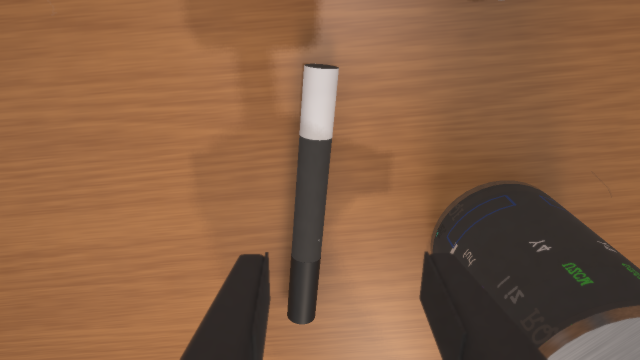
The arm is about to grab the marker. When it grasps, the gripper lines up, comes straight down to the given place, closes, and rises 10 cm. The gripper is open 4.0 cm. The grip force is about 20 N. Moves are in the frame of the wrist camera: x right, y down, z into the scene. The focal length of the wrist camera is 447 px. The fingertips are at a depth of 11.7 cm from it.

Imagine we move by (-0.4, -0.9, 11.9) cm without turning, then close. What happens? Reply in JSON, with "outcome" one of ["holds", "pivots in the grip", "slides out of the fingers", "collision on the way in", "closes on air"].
{"outcome": "holds"}

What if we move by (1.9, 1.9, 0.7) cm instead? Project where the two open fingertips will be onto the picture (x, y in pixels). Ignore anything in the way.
(339, 339) and (483, 337)

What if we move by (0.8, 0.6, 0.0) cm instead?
(299, 300) and (451, 299)

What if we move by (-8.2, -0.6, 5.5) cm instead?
(71, 230) and (176, 229)

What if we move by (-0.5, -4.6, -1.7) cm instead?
(238, 85) and (416, 85)

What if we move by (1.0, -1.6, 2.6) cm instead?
(309, 208) and (433, 207)

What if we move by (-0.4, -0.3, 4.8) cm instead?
(274, 240) and (382, 239)

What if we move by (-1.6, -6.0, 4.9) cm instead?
(241, 85) and (348, 86)
